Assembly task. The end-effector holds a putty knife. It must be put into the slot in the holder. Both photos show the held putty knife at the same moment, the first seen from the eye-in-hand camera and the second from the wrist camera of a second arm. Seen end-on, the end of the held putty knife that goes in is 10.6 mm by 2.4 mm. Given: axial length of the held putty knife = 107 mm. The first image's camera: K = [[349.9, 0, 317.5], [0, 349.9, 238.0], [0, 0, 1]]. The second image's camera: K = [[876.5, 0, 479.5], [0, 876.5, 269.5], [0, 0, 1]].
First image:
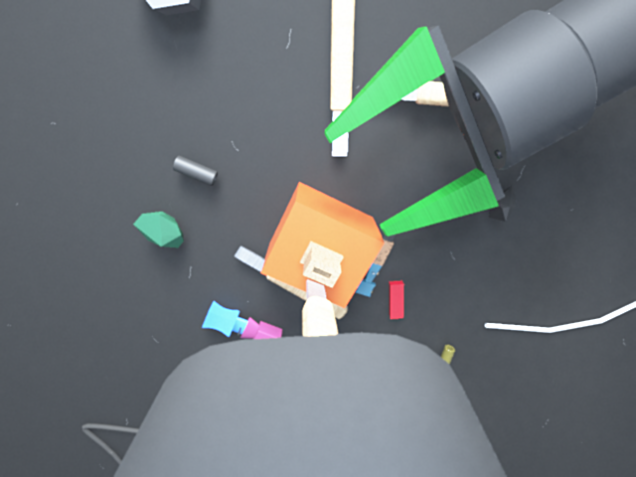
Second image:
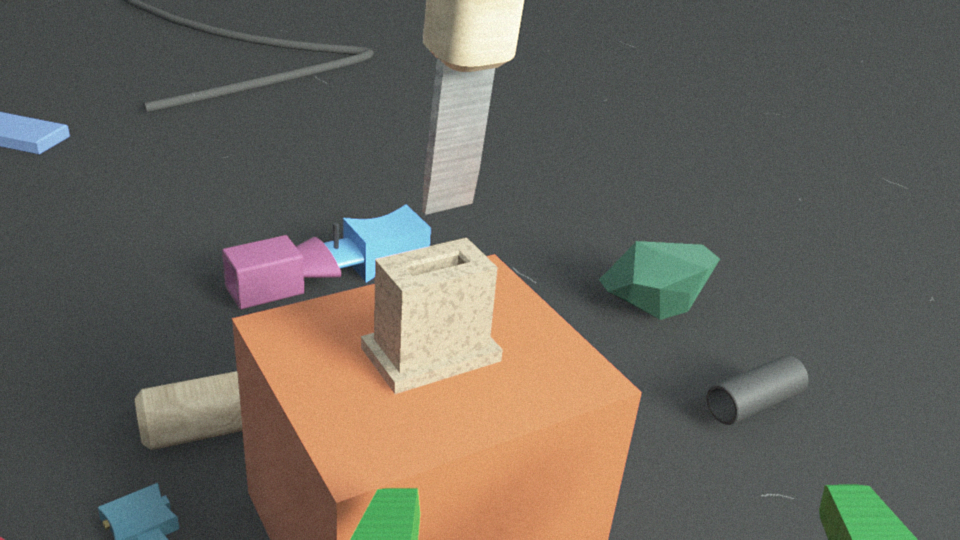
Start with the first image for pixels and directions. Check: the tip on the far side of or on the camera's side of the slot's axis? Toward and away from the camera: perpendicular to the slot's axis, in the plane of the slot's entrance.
Far side
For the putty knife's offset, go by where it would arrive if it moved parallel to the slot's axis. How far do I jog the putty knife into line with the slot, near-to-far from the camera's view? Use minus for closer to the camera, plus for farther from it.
-1.0 mm
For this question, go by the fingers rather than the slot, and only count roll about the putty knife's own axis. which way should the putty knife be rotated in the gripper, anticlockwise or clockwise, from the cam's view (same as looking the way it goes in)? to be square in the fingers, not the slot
anticlockwise
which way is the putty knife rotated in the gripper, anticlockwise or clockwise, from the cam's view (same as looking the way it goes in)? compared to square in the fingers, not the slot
clockwise
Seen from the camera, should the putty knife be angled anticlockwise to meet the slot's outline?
No
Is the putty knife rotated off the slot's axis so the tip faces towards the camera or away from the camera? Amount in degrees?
5.5 degrees away
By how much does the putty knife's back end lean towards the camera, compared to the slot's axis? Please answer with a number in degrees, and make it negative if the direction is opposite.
+5.5
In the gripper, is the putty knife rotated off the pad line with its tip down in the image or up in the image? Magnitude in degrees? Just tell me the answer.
5.1 degrees down
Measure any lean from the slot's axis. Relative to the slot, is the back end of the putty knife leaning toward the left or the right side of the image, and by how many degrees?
Toward the right side, 2.5 degrees
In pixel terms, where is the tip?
x=315, y=283
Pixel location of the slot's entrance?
x=322, y=273
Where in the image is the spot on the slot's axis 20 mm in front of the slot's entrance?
x=322, y=290
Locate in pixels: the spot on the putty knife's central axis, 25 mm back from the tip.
x=317, y=302
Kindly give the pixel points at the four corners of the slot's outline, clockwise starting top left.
x=314, y=267, x=331, y=275, x=329, y=279, x=312, y=272
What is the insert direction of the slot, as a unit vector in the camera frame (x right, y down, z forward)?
[-0.01, -0.38, 0.93]
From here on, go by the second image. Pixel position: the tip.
x=447, y=207
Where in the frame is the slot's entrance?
x=436, y=263
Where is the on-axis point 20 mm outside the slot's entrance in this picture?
x=441, y=170
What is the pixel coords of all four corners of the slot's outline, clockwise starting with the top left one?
x=404, y=265, x=458, y=252, x=467, y=261, x=413, y=274
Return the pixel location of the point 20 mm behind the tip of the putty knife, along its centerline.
x=459, y=114
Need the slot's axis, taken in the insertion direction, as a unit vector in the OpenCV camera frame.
[-0.08, 0.84, 0.54]
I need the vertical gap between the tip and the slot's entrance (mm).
10.2
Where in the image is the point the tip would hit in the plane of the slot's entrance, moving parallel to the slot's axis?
x=444, y=252
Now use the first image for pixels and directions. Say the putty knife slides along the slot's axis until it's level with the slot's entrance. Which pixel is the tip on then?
x=315, y=275
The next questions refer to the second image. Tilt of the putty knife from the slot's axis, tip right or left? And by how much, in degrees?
3.2 degrees left
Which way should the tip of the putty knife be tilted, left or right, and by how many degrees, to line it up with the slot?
Right, 3.2 degrees
